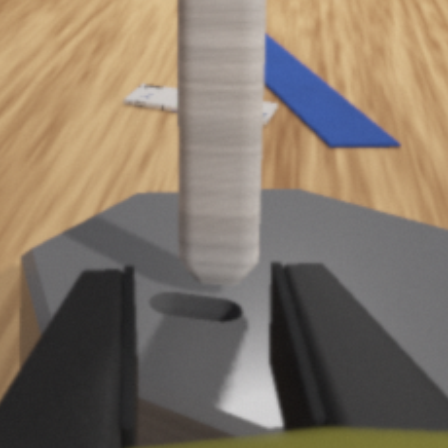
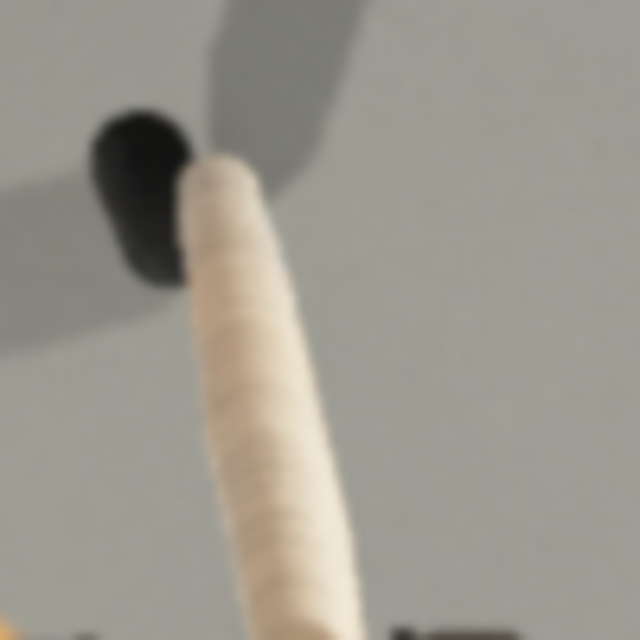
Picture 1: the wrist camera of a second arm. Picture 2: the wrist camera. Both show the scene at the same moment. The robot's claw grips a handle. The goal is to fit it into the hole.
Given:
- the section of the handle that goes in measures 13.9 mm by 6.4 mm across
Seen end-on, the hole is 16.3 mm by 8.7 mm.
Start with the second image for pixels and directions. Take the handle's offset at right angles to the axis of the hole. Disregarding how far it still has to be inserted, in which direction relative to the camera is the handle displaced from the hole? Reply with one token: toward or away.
away
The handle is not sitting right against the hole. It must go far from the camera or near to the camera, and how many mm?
Near to the camera, by 2 mm.
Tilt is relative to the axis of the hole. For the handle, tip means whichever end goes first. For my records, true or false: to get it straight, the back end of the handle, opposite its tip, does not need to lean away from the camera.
False
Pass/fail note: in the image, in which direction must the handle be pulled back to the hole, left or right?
Left
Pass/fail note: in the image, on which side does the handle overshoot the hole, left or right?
Right
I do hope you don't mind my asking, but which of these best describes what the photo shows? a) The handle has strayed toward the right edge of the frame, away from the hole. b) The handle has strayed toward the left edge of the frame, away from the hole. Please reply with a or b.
a
